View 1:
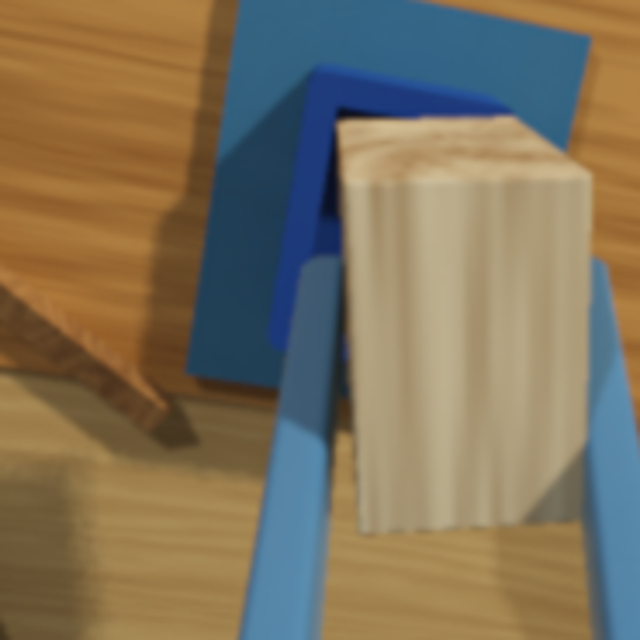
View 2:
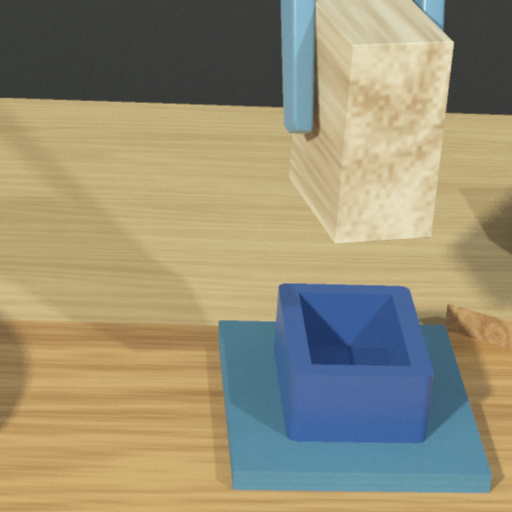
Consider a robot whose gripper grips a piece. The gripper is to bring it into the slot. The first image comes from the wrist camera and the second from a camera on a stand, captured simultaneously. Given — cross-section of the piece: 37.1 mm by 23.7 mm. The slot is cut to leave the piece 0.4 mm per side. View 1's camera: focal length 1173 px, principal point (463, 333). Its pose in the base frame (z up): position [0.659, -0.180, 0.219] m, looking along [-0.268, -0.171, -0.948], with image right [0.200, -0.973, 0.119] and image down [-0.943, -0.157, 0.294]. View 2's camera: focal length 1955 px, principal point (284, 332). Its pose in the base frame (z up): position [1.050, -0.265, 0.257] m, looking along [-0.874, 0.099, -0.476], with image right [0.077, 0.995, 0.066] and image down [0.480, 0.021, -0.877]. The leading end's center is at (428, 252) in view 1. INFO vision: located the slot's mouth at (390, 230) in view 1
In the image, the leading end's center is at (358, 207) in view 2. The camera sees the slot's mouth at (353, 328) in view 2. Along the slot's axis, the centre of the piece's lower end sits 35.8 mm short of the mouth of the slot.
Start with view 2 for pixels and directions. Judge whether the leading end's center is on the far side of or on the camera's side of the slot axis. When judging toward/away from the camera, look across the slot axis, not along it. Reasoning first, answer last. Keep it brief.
View 2: leading end at (358, 207), slot at (353, 328)
View 1: leading end at (428, 252), slot at (390, 230)
Let g be the gap along the axis, d the offset away from view 2's camera, and s the offset to the right in view 2
s ≈ -1.6 mm
In view 2 it looks 29.1 mm out along the axis: 0.88 g + 0.47 d = 29.1
In view 1 it looks 4.4 mm out along the axis: 0.22 g + 0.8 d - 0.56 s = 4.4
Solving: g = 36.0 mm, d = -5.5 mm
So: Camera's side
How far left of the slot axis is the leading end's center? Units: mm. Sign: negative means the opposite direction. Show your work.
Leading end at (358, 207), slot at (353, 328)
Gap along the axis ≈ 35.8 mm
Pushed straight in, it lands at (346, 337)
Its miss has a component of 6.2 px left
Scale that way ≈ 3.99 px/mm
Offset = 6.2 / 3.99 = 1.6 mm
So: 1.6
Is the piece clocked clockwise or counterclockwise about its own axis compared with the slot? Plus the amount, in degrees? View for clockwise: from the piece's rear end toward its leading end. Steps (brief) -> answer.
Across its leading end, its midline runs from (311, 210) to (404, 204)
Matched to the slot, that would run from (309, 205) to (406, 208)
So it's rolled about 12° counterclockwise
So: Counterclockwise, 12°
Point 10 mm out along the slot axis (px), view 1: (393, 243)
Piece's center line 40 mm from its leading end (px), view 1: (461, 336)
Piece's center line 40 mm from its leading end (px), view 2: (373, 50)
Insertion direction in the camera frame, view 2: [-0.07, 0.88, 0.48]
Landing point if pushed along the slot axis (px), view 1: (409, 204)
